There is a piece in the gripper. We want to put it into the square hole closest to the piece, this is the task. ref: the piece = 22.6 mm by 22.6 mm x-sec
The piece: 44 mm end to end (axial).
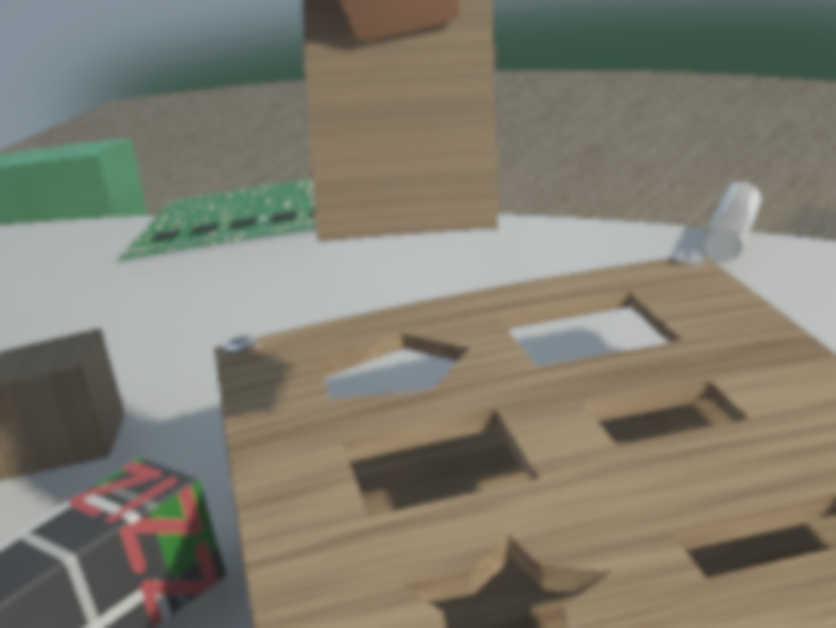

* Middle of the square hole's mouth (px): [436, 458]
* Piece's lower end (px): [400, 226]
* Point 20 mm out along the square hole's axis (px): [417, 335]
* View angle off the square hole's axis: 62 degrees
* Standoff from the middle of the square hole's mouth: 36 mm
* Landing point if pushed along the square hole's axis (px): [434, 459]
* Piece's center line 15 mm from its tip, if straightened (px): [386, 119]

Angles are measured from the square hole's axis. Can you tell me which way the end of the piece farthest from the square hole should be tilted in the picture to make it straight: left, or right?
Left

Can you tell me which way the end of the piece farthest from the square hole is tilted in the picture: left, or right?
Right

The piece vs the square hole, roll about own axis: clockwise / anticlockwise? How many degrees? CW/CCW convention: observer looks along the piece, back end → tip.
Clockwise, 5 degrees

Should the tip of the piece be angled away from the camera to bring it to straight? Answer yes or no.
yes

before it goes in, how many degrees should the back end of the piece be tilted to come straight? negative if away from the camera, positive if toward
+10°
